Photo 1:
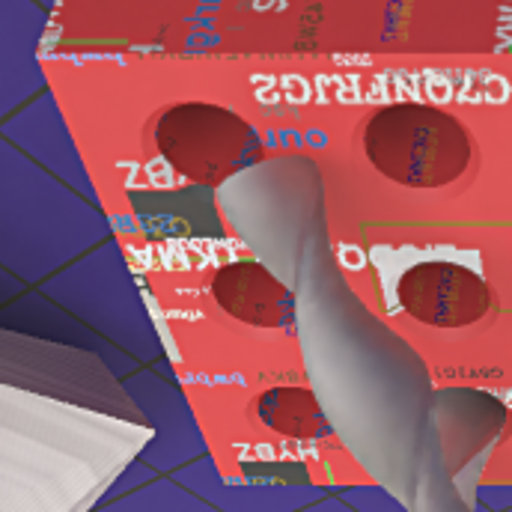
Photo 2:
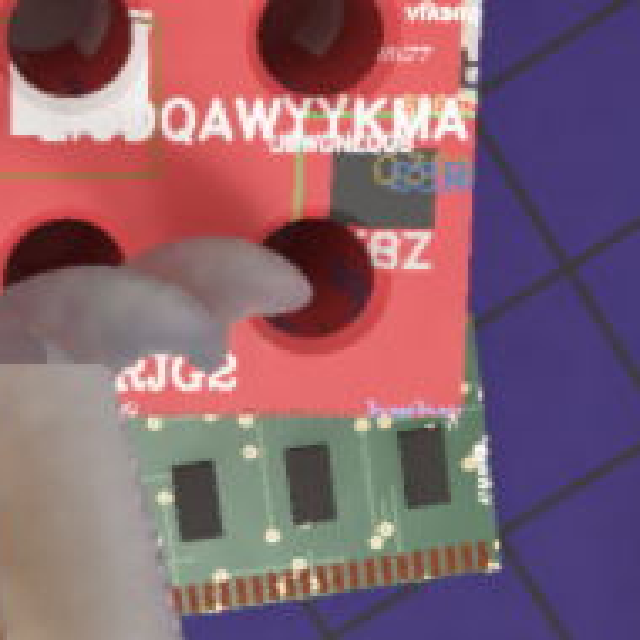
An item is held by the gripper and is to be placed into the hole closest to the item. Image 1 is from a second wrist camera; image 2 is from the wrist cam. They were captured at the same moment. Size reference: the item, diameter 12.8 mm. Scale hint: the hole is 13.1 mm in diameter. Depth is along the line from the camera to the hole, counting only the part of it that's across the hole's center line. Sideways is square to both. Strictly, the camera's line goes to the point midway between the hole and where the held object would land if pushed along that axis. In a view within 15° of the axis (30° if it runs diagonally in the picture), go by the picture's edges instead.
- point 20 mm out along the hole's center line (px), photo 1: (176, 270)
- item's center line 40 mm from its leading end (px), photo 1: (396, 430)
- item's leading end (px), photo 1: (265, 178)
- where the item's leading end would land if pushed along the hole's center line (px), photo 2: (242, 276)
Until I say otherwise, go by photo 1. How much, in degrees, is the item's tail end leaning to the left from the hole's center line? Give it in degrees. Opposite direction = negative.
-29
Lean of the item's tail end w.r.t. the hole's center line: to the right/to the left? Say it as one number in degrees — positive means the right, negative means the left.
29
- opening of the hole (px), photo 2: (315, 281)
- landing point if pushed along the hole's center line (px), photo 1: (270, 158)
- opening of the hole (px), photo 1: (208, 154)
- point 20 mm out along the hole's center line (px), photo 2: (367, 339)
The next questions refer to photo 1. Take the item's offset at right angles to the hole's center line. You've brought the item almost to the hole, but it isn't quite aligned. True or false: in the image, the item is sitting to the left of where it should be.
False
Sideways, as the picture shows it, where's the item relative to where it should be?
Too far right
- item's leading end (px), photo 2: (250, 285)
